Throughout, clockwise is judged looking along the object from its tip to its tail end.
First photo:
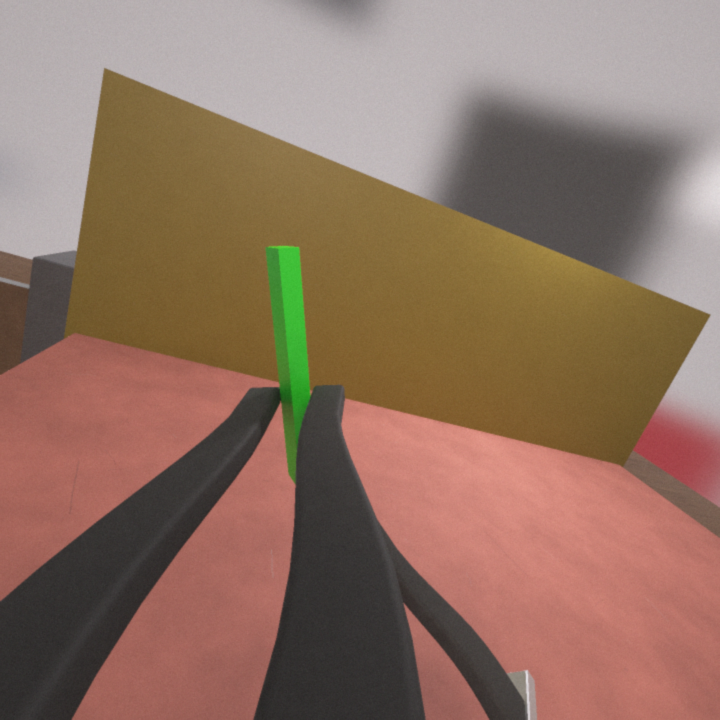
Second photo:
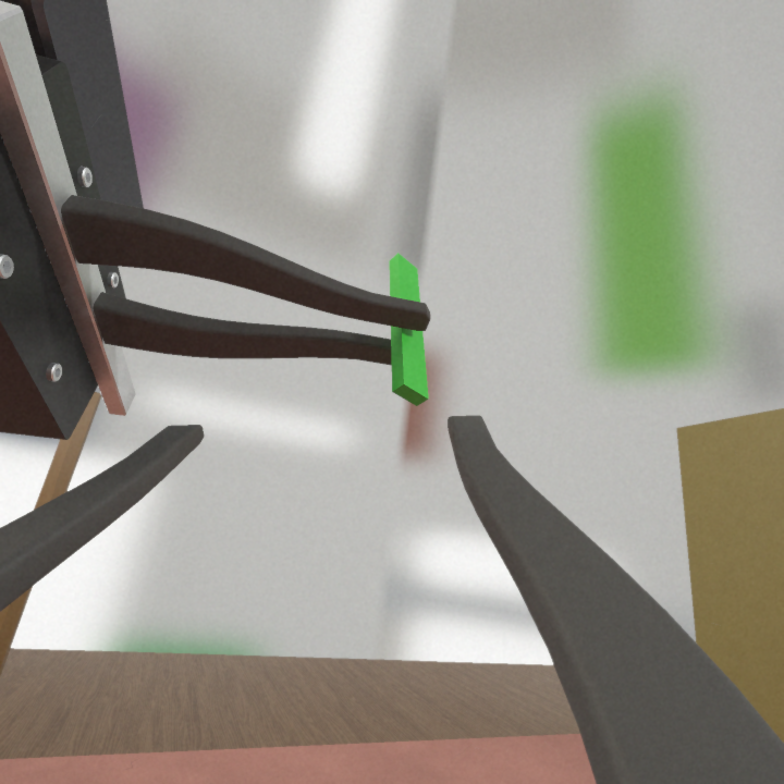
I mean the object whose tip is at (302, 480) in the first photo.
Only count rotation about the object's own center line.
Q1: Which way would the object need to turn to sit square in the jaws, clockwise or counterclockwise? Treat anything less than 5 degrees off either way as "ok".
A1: Counterclockwise
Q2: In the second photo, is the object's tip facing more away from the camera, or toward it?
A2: Toward
